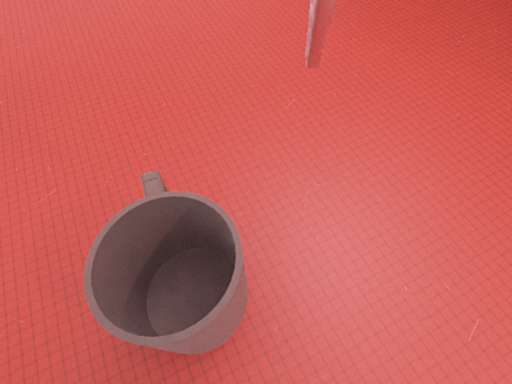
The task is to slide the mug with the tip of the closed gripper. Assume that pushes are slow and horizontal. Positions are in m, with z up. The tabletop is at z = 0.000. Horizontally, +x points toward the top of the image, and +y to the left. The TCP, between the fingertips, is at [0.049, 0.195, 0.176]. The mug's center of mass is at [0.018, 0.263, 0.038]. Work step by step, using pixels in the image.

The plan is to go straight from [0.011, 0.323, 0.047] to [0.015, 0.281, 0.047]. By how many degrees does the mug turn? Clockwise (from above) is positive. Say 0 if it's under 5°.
Center of mass: [183, 274]
Path: [85, 282] to [152, 275]
Looking along the push, its line passes 0.001 m right of the center of mass.
That leaves almost no lever to turn it.
Answer: 0
